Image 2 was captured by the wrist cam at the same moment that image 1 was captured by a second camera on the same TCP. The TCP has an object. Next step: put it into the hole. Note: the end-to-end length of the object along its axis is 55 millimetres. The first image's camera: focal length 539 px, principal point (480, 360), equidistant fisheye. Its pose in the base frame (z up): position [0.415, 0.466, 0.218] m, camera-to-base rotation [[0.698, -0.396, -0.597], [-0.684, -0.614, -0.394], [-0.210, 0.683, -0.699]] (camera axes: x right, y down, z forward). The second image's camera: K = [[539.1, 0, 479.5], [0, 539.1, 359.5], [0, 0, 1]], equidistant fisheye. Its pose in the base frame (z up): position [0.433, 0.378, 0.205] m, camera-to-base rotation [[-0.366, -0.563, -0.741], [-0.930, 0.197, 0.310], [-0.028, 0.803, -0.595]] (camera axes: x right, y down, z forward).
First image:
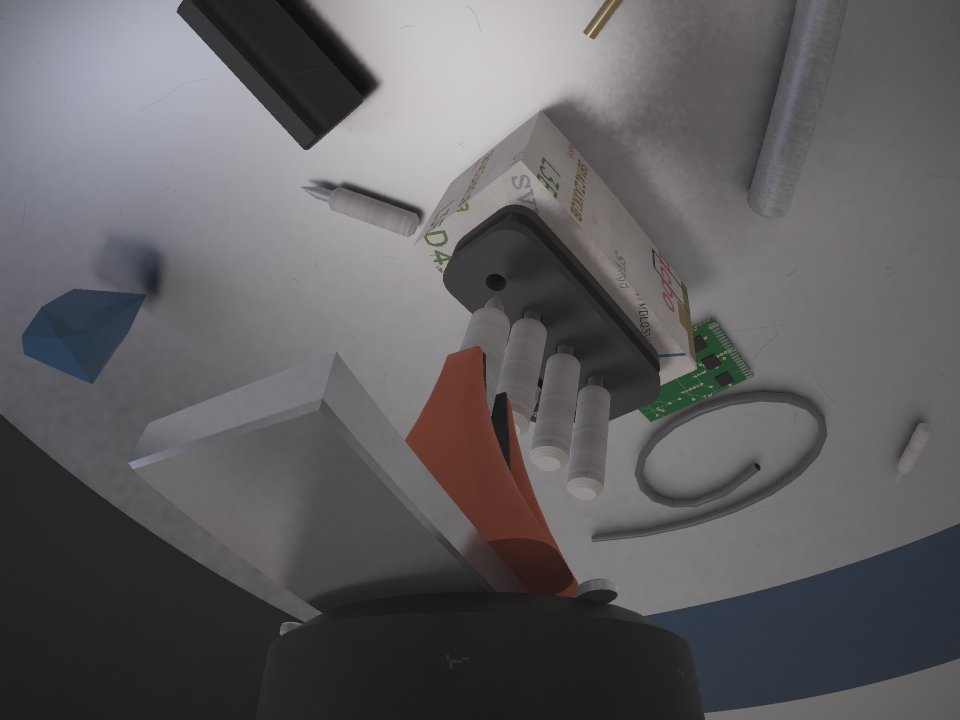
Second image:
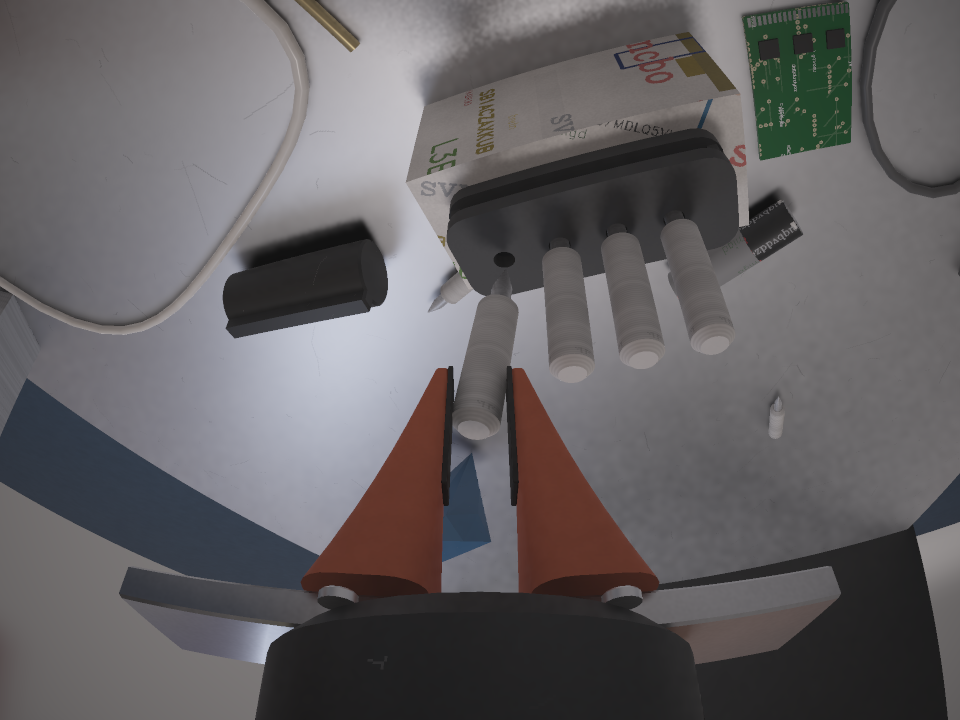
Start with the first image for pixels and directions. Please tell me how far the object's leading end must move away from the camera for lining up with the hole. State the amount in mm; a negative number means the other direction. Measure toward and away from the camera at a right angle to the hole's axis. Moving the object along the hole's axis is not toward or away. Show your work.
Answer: The first image: tip at (498, 295), hole at (495, 282)
The second image: tip at (505, 270), hole at (504, 259)
Let g be the gap along the axis, d the offset away from the first image's camera, and s the offset to the right in the first image
s ≈ 1.7 mm
In the first image it looks 3.3 mm out along the axis: 0.61 g + 0.8 d - 0.01 s = 3.3
In the second image it looks 0.4 mm across the axis (right is positive): 0.79 d + 0.61 s = 0.4
Solving: g = 6.5 mm, d = -0.8 mm
Answer: 0.8
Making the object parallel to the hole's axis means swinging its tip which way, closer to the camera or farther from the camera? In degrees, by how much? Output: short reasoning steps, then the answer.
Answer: If it were straight, the object would be seen about 38° from end-on
It's seen about 29° from end-on
Its back end leans 38 - 29 = 9° closer to the camera, so its tip points farther from the camera
Answer: 9° closer
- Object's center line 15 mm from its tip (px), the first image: (490, 321)
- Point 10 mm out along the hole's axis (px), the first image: (489, 302)
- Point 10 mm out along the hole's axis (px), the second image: (504, 284)
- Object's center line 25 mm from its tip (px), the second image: (493, 331)
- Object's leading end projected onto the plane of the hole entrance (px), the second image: (505, 255)
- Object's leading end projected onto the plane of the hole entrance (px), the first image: (502, 282)
